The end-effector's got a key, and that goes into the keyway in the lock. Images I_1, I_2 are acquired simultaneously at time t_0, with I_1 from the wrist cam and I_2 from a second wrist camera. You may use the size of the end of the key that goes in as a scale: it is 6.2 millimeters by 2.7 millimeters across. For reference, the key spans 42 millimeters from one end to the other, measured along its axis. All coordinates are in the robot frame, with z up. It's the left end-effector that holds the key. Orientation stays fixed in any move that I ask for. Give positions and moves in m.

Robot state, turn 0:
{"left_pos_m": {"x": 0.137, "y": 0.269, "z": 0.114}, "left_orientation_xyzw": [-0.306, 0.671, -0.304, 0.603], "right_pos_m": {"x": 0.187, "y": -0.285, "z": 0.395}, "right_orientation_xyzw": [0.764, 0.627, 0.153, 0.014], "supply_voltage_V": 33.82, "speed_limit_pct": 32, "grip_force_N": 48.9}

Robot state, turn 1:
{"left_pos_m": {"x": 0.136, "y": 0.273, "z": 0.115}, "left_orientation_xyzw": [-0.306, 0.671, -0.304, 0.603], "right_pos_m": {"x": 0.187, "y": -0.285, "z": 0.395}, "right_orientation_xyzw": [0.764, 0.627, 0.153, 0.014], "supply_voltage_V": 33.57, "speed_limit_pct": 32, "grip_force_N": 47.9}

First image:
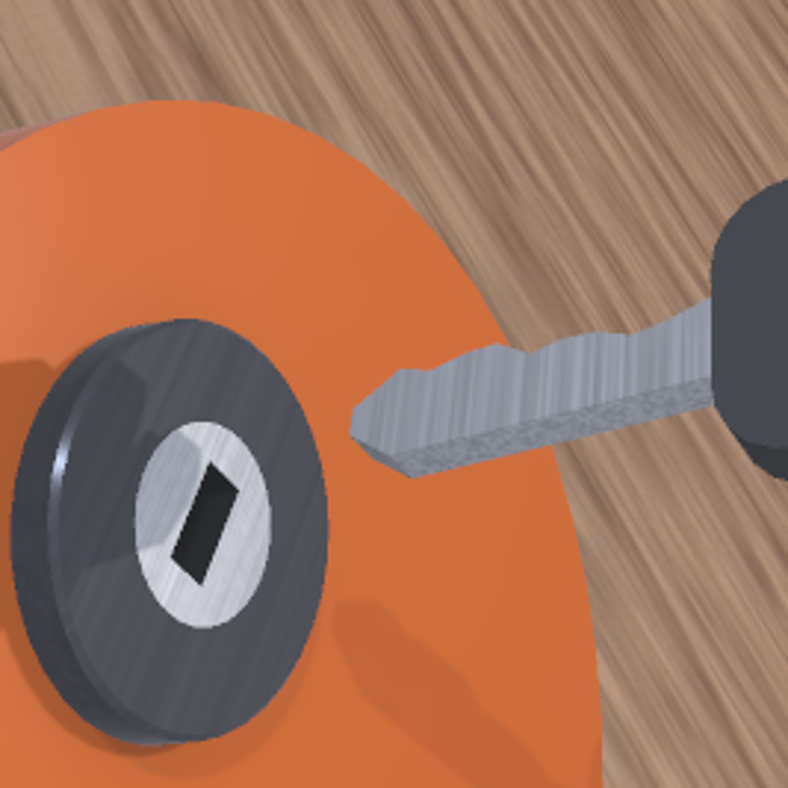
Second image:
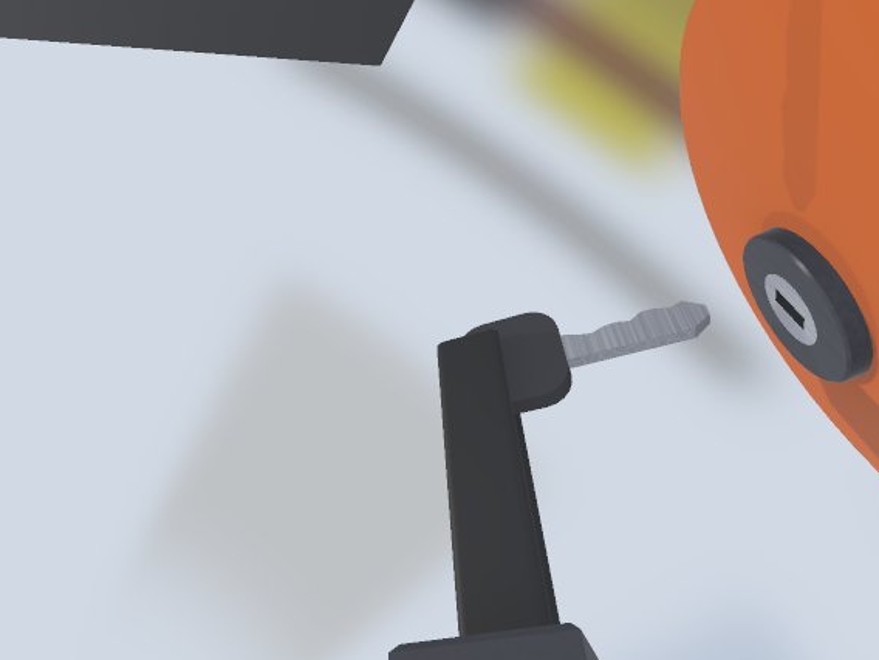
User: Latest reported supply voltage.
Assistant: 33.57 V

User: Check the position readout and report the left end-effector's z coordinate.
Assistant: 0.115
